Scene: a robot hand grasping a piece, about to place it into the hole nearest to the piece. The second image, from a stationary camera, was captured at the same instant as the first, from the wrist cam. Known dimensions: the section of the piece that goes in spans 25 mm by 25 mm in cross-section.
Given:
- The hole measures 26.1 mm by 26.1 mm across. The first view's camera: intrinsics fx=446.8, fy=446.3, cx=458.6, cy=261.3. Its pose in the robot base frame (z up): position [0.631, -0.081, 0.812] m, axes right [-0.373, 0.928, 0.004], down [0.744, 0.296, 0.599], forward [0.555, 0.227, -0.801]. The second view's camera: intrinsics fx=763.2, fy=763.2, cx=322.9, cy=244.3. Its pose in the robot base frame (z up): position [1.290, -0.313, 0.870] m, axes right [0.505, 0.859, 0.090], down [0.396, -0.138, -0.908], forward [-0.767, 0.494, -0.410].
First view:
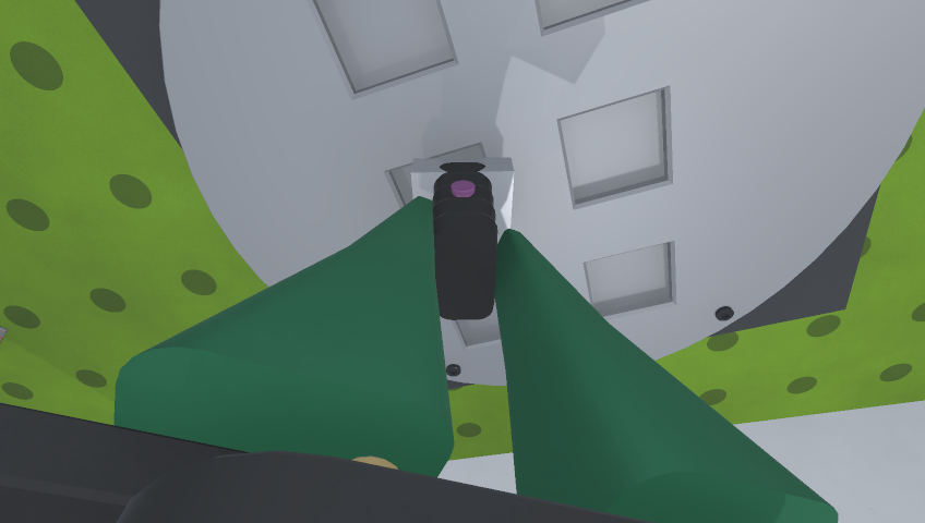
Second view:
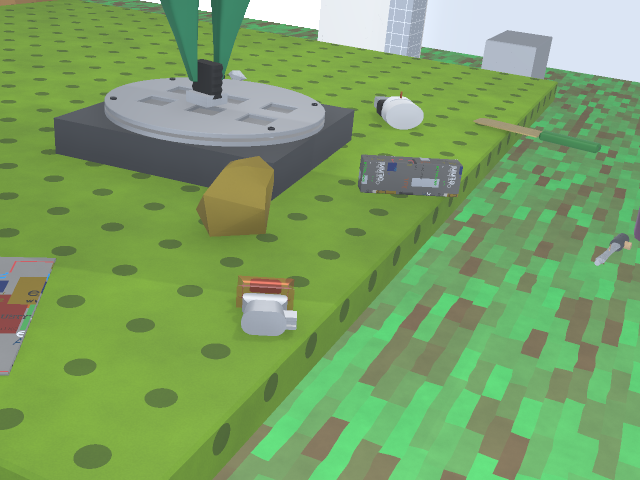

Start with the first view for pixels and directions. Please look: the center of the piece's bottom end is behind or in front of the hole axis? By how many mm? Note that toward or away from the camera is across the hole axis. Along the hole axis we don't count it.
In front, 3.2 mm
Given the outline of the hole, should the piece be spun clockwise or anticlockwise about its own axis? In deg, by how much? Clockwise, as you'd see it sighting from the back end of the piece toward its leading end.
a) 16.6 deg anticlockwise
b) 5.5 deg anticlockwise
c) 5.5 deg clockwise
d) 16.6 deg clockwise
a
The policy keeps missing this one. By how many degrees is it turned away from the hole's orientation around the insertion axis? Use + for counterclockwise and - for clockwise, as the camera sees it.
-16.6°
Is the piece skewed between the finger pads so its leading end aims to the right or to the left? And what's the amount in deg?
0.0 deg
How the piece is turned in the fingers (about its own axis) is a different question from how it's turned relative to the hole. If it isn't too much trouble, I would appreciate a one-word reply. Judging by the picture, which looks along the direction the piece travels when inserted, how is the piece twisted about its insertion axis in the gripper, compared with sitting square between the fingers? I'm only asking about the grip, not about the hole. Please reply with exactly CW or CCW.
CCW
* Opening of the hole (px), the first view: (447,200)
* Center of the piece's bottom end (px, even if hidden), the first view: (462,198)
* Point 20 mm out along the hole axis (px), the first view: (446,239)
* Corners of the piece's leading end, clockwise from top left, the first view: (416,158), (507,157), (503,234), (422,235)
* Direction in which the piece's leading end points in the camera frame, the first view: [0.00, -0.60, 0.80]
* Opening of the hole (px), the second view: (205,109)
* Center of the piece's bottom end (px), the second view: (206,102)
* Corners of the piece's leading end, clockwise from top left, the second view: (186,101), (206,97), (226,103), (206,107)
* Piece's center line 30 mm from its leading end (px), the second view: (207,67)
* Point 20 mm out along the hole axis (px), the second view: (206,86)
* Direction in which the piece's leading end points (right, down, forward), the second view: [-0.09, 0.91, 0.41]
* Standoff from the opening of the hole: 4.6 mm
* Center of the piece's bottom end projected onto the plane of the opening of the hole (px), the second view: (206,107)
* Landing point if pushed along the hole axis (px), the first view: (462,190)
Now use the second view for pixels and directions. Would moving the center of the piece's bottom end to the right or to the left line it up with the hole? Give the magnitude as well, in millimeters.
Left, 0.8 mm
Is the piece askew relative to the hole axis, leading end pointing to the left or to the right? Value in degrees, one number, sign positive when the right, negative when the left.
0.0
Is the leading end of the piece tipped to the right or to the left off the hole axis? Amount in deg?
0.0 deg
